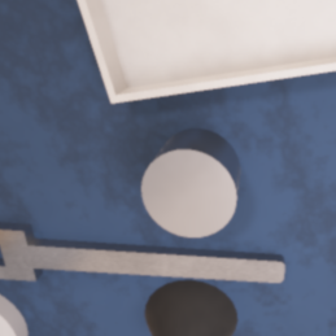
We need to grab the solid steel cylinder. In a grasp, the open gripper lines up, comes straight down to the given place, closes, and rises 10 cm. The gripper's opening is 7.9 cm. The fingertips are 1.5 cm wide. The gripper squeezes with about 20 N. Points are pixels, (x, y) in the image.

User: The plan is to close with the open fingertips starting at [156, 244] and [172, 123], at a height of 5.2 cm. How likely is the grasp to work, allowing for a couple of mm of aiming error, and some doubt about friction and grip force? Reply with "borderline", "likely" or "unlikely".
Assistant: unlikely
